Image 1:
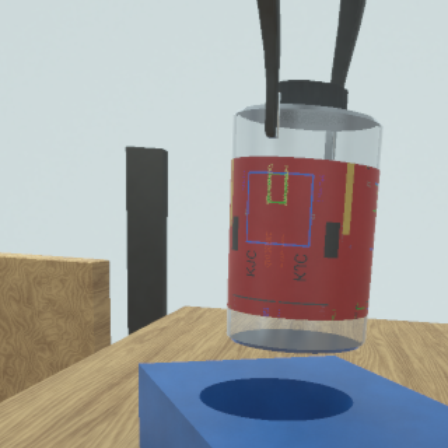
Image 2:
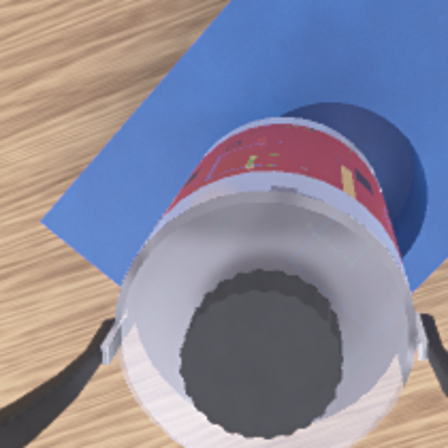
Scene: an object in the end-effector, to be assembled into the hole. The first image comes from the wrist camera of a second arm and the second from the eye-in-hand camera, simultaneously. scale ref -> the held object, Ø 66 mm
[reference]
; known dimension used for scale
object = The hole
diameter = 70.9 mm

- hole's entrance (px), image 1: (277, 396)
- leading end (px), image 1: (296, 340)
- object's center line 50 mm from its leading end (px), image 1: (302, 232)
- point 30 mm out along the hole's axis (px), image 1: (280, 333)
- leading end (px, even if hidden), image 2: (285, 213)
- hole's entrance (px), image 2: (330, 198)
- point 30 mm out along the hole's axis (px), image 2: (331, 222)
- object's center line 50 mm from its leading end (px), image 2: (277, 264)
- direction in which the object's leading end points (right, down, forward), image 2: [-0.01, -0.25, 0.97]
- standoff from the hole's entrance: 24.7 mm
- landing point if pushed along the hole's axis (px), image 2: (288, 194)
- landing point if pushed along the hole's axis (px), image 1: (293, 389)
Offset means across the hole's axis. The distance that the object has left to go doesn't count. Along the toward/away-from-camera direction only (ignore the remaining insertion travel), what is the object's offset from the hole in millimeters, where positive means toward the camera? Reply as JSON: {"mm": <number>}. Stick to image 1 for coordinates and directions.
{"mm": -13.8}
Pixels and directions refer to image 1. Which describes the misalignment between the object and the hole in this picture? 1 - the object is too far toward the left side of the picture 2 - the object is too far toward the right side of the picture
2
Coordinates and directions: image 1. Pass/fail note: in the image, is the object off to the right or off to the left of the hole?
Off to the right
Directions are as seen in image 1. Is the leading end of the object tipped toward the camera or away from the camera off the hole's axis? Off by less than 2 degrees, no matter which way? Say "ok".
ok
